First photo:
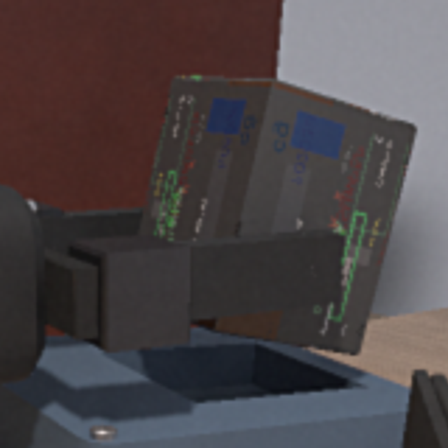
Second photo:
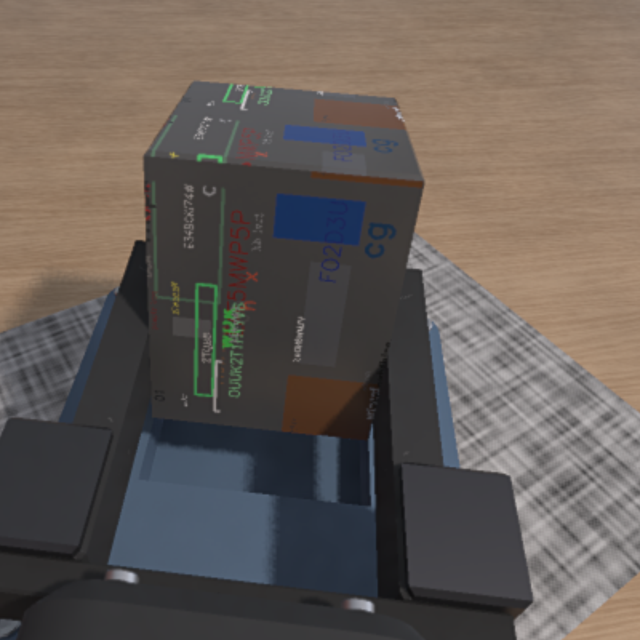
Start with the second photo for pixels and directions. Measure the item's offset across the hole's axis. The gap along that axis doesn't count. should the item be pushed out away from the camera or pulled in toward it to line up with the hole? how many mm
pulled in toward the camera, 2 mm

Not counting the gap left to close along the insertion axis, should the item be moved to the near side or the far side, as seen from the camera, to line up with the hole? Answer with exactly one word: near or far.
near

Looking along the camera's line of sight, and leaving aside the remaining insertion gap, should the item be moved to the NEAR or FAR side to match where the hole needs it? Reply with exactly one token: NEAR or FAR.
NEAR

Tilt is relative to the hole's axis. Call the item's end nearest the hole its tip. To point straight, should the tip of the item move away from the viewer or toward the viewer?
away

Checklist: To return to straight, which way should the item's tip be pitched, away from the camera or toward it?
The tip should be pitched 10.7° away from the camera.

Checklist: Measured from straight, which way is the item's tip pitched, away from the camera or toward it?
The tip is pitched 10.7° toward the camera.
